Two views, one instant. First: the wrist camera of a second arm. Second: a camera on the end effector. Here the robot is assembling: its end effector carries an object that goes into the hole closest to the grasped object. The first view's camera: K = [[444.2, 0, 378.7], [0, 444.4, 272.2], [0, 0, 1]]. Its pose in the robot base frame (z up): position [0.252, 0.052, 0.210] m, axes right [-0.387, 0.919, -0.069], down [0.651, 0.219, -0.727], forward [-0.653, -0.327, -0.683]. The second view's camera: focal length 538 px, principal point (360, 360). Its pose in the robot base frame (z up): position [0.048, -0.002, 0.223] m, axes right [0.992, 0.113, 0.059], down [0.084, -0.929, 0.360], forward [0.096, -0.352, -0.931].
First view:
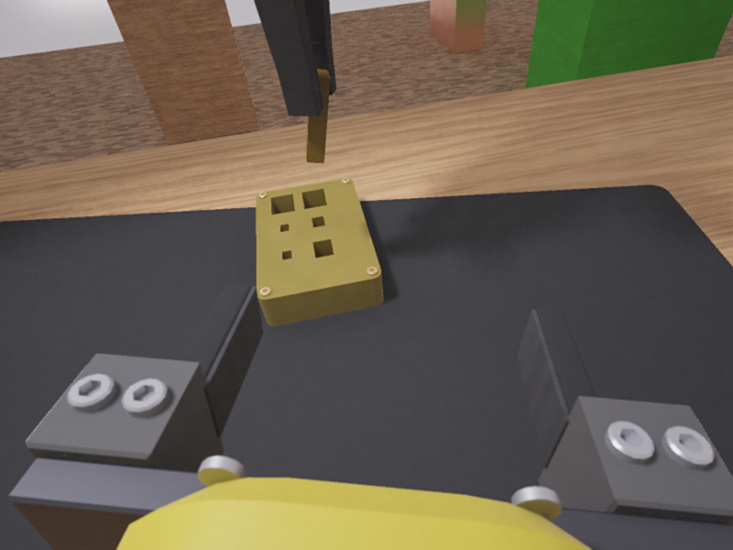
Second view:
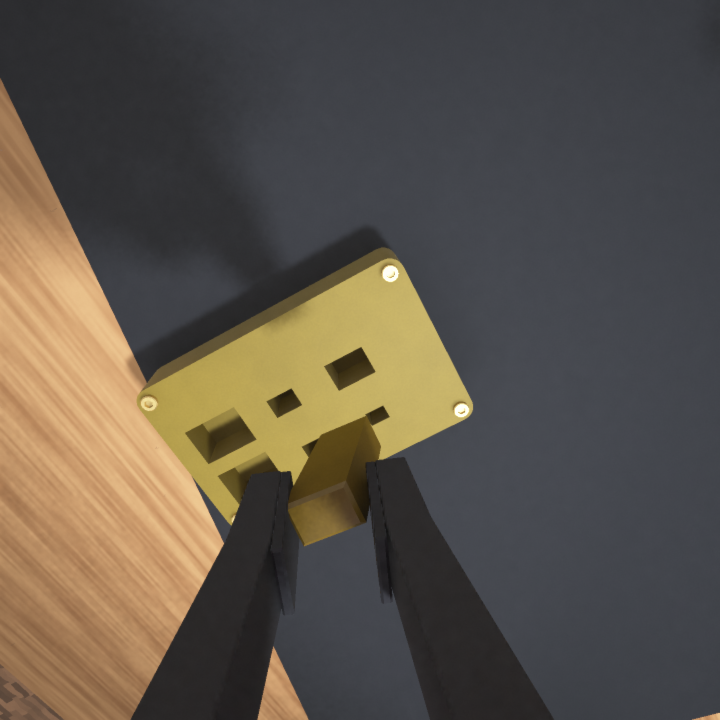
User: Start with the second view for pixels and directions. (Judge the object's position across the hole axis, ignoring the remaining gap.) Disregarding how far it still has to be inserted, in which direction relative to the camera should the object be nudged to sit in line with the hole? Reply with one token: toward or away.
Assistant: away

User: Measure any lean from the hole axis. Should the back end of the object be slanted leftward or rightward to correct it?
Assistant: It should be slanted rightward.

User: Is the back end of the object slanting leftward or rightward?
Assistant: It slants leftward.

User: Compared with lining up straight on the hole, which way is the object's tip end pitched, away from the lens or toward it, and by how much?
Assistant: Away from the lens, 10.6°

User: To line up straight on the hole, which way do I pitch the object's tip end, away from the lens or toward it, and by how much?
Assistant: Toward the lens, 10.6°

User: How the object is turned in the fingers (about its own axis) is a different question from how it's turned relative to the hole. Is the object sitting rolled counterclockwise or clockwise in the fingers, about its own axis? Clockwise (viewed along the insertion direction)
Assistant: counterclockwise

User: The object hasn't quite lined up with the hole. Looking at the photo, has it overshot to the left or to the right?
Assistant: It has overshot to the left.

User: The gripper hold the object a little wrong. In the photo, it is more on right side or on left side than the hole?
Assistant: Left side

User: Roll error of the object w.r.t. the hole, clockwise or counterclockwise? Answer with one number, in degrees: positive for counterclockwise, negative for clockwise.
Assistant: -2.9

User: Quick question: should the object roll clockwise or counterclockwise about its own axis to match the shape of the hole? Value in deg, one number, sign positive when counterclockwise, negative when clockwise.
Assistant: 2.9
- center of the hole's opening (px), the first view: (323, 248)
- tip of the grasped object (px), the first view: (314, 158)
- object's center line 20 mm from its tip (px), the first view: (316, 122)
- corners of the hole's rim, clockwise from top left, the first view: (312, 242), (330, 238), (334, 254), (315, 258)
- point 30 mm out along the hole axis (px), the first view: (315, 210)
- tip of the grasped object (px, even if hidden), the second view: (351, 439)
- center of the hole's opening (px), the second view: (350, 369)
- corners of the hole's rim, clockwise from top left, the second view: (323, 366), (361, 346), (375, 371), (338, 390)
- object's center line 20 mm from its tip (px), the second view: (341, 466)
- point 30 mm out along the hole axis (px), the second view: (353, 401)
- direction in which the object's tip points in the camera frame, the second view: [0.11, -0.20, 0.97]
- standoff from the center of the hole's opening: 64.8 mm
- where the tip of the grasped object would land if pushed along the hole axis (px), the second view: (344, 357)
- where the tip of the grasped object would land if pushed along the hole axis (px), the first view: (331, 247)
